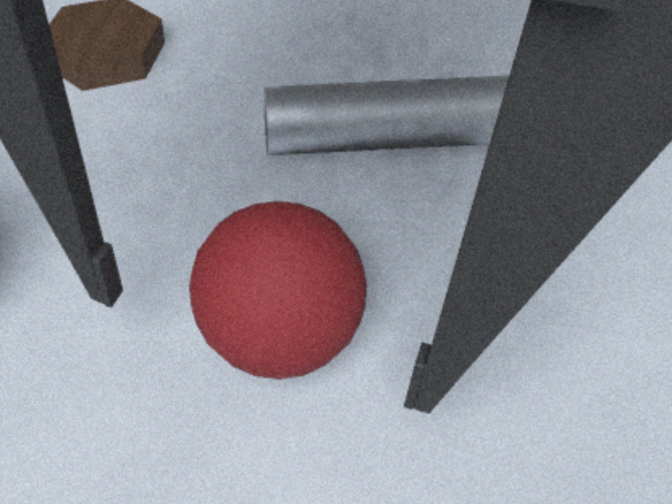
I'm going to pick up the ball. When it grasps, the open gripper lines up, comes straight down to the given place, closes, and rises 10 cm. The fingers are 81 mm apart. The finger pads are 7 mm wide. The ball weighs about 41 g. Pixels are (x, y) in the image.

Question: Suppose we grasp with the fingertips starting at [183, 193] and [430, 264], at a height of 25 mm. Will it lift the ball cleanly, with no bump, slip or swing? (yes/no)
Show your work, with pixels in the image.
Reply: Way in: clear.
The fingers overlap it by 13 mm from their tips.
They only catch its edge, so the first finger pushes it aside.
Answer: no
